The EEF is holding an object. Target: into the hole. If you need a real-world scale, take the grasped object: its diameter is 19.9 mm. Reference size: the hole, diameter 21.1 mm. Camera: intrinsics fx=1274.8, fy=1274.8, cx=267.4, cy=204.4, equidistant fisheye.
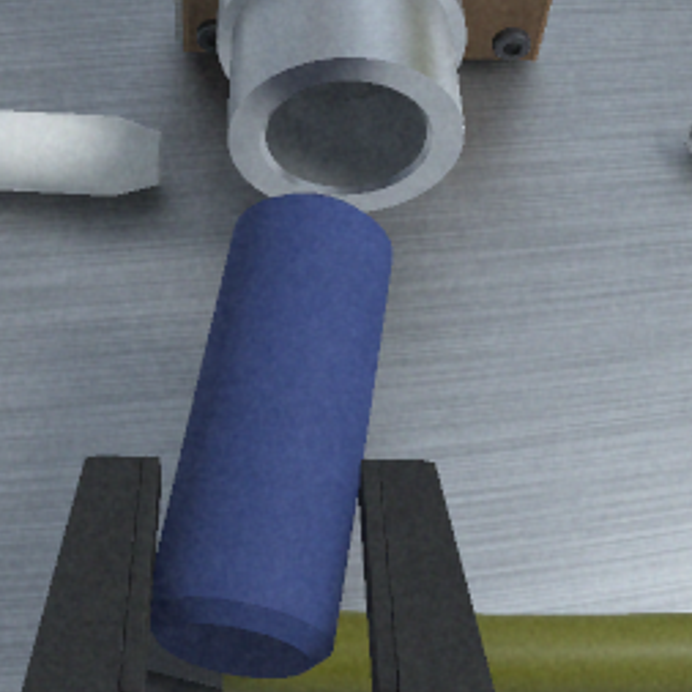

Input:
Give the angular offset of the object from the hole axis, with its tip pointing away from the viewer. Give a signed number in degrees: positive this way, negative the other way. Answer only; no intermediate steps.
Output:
+1
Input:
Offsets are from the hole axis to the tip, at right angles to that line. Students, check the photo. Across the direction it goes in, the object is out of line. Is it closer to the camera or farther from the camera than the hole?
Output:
Farther
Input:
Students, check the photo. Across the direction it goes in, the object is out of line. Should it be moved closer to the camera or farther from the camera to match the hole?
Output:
Closer
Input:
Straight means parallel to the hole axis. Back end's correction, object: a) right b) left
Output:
a
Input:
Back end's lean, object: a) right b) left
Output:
b
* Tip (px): (315, 234)
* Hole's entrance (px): (346, 140)
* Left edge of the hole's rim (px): (265, 143)
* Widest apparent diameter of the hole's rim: 162 px
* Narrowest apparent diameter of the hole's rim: 106 px
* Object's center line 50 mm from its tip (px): (241, 612)
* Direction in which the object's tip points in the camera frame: [0.17, -0.77, 0.62]
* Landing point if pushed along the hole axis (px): (313, 148)
